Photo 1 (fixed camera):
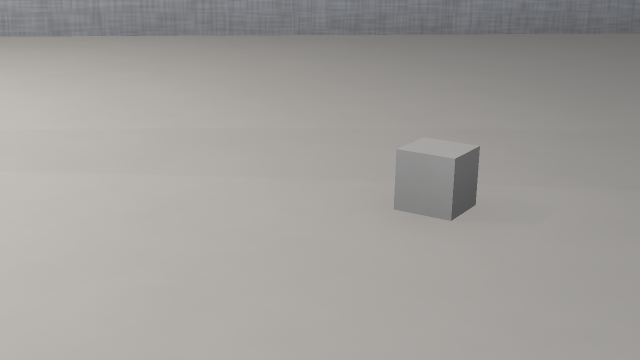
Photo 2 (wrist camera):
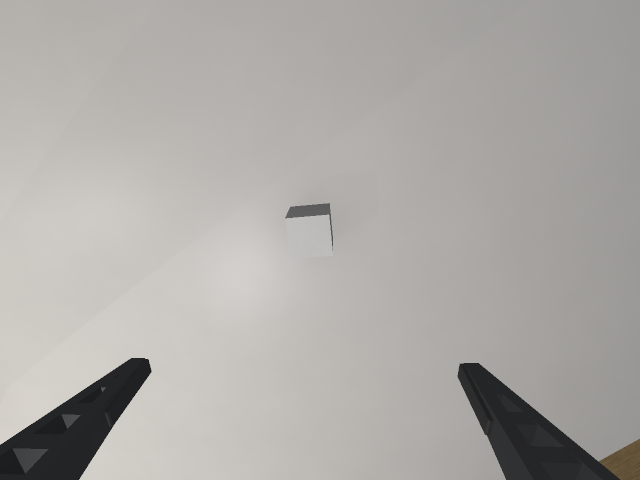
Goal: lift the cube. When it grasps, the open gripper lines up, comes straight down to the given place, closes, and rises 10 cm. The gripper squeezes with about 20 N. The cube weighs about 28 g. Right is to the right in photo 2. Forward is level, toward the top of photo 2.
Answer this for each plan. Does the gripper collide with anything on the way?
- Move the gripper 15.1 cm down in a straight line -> No.
